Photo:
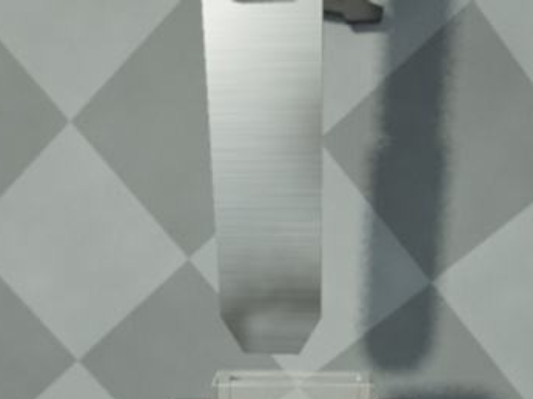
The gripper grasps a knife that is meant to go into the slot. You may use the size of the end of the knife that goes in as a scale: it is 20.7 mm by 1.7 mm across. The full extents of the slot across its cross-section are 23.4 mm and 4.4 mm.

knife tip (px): (271, 353)
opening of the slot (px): (294, 376)
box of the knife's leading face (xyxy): [243, 352, 299, 354]
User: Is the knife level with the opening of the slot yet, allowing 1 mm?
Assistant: yes
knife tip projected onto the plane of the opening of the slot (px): (271, 354)
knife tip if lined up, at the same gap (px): (294, 375)
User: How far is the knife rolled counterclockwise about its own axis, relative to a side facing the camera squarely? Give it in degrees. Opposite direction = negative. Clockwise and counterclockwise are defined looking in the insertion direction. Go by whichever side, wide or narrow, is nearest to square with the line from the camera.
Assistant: -9
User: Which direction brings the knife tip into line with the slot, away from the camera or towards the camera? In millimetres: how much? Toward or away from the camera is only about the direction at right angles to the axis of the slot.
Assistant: towards, 18 mm
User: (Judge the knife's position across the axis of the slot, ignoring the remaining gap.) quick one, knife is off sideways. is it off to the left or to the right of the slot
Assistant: to the left
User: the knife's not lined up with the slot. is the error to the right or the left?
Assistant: to the left
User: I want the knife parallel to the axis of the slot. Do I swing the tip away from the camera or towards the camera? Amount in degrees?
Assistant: towards, 5°
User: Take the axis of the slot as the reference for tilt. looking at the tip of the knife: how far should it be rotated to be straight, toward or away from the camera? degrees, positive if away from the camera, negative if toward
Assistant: -5°
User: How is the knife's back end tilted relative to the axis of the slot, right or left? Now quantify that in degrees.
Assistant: left, 1°
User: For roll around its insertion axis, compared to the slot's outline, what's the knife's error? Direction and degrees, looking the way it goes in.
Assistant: Clockwise 7°
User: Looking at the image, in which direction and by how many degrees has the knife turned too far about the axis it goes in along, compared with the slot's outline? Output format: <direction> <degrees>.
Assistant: clockwise 7
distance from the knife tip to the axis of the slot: 18 mm
